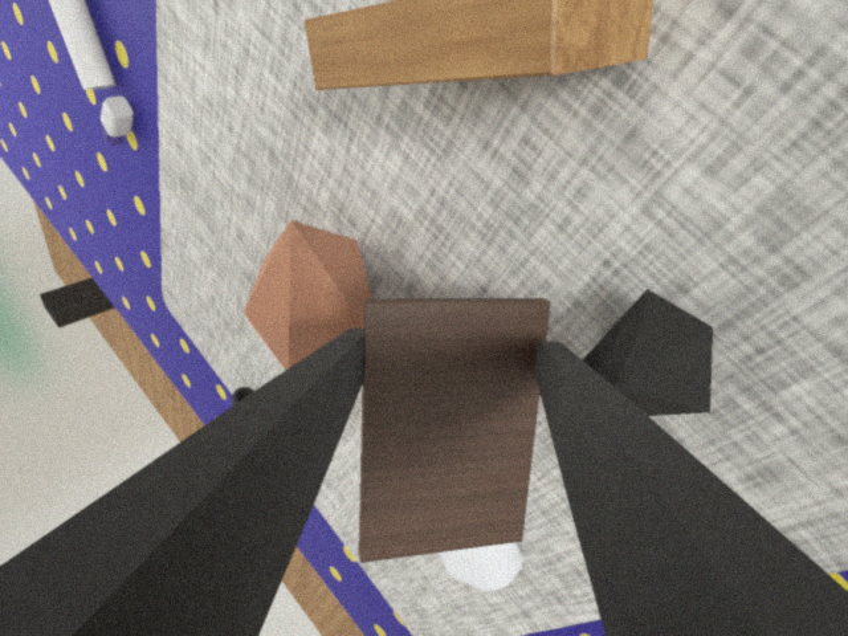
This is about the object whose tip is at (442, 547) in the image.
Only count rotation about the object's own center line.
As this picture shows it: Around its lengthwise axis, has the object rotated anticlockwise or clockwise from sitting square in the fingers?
anticlockwise
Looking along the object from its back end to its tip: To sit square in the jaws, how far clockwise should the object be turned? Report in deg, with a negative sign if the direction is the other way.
18
